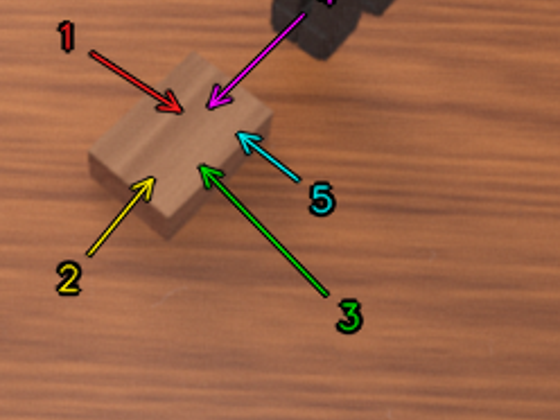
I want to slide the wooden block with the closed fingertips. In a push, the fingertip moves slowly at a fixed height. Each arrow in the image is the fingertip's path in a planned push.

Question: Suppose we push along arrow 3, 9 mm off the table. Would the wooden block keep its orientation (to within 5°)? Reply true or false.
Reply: true
